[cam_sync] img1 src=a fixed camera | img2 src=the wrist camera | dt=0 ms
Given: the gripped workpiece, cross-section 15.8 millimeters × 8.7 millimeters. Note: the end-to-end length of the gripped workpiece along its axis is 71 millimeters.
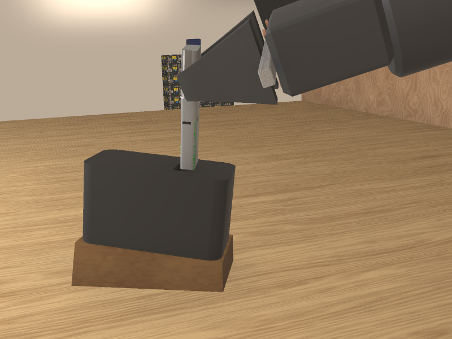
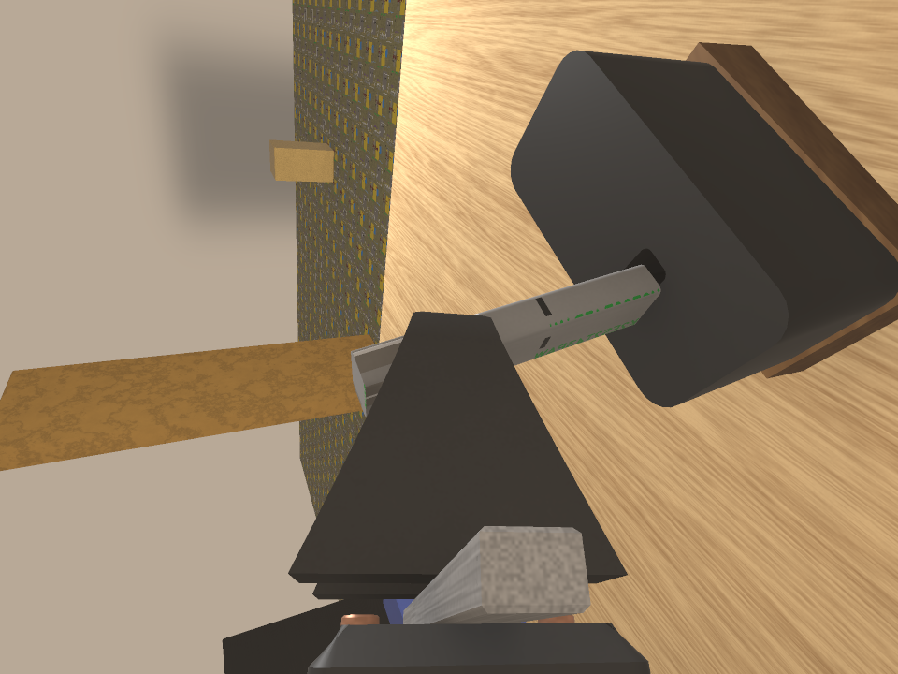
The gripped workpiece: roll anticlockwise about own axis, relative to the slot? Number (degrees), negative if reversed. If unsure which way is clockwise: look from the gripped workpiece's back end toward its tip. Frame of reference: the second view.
+3

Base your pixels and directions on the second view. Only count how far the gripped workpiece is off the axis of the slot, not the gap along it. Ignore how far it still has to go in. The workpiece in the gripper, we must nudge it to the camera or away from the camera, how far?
Away from the camera, 1.6 mm.

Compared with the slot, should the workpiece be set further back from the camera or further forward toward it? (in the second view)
Further back

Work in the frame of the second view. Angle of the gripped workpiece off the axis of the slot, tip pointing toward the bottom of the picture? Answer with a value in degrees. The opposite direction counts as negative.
-4

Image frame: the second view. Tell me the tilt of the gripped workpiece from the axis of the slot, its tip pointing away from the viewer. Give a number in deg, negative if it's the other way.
-10

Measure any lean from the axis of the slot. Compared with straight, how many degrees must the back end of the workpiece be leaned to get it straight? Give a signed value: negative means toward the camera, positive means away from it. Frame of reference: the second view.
-10°

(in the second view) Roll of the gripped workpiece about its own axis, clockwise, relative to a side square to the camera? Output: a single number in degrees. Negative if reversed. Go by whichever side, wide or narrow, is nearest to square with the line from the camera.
-25
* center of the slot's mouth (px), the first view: (183,167)
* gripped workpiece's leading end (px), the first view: (189,164)
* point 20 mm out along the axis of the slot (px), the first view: (185,135)
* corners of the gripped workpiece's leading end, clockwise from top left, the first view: (184,158), (198,159), (194,170), (179,169)
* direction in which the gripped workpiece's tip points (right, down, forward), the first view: [-0.05, 0.91, 0.42]
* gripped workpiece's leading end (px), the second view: (637,295)
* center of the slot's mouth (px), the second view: (636,281)
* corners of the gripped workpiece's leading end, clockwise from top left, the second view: (641,261), (663,290), (632,326), (614,300)
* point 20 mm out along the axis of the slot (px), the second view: (577,294)
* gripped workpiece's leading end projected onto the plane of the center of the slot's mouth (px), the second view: (644,293)
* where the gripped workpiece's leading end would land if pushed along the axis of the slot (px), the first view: (189,168)

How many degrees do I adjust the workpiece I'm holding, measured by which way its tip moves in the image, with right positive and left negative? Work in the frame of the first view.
-3°

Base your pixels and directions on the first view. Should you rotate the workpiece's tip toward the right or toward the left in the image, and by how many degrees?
Toward the left, 3°
